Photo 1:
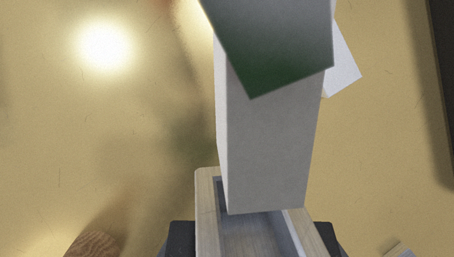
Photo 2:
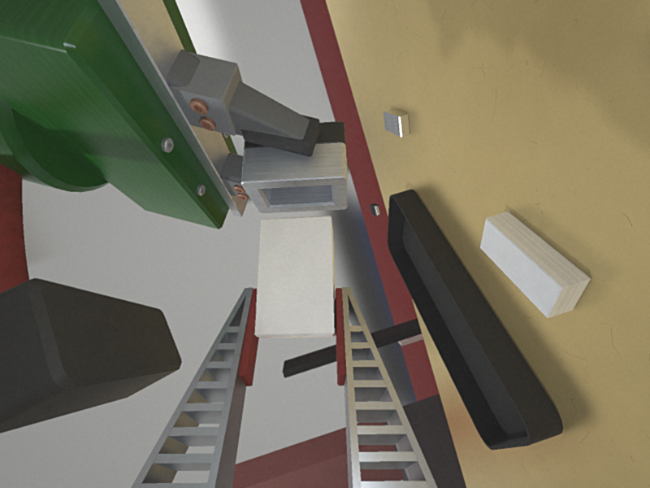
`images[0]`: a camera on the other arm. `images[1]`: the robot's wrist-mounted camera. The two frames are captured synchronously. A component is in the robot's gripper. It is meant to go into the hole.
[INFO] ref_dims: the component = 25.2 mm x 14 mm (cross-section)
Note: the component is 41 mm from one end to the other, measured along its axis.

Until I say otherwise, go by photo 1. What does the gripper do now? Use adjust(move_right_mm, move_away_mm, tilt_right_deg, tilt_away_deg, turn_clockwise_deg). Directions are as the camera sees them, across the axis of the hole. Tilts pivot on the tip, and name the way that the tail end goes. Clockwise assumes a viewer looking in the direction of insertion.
adjust(0.0, -0.2, 0, 0, 0)

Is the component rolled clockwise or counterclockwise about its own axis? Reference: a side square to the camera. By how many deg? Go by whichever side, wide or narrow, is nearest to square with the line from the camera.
counterclockwise, 12.6 degrees

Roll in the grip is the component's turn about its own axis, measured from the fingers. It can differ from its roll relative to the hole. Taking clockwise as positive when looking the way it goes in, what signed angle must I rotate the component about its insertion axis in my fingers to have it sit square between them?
4.3°

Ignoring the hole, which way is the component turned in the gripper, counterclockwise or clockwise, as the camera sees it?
It's turned counterclockwise in the gripper.
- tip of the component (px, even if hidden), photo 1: [252, 172]
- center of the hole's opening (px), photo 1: [251, 209]
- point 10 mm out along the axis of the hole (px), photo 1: [252, 176]
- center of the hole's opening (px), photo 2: [298, 197]
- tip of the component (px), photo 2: [298, 223]
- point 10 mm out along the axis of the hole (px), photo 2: [298, 221]
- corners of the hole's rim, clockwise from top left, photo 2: [260, 190], [331, 186], [333, 204], [270, 207]
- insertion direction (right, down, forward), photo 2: [-0.02, -0.94, 0.33]
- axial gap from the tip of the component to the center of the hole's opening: 11 mm
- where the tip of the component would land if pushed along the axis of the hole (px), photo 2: [299, 197]
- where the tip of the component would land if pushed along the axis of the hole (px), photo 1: [251, 209]
